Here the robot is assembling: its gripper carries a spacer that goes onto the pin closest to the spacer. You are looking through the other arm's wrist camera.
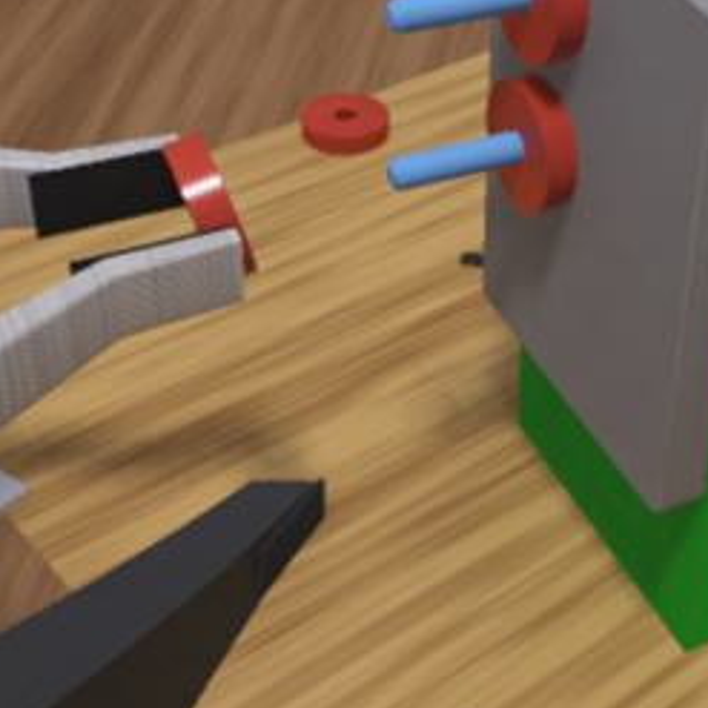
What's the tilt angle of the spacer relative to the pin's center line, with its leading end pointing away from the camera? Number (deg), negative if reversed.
-10.6
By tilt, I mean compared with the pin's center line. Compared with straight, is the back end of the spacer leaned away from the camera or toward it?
Away from the camera
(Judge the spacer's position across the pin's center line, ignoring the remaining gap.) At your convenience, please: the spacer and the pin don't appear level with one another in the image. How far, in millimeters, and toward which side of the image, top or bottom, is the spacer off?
Toward the top, 2.3 mm
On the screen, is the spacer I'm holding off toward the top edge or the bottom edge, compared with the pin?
top
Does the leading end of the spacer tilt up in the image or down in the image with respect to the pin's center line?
up
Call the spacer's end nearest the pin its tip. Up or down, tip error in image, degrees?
Up 9.4°
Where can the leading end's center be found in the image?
[227, 202]
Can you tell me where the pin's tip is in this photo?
[390, 176]
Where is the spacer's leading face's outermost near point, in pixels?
[232, 203]
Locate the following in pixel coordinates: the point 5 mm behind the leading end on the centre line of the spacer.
[204, 211]
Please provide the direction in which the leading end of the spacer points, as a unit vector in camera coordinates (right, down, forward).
[0.87, -0.39, 0.29]
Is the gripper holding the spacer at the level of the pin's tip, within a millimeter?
no
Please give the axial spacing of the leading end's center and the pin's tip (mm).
35.3 mm
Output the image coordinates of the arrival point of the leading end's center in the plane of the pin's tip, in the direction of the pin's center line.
[390, 165]
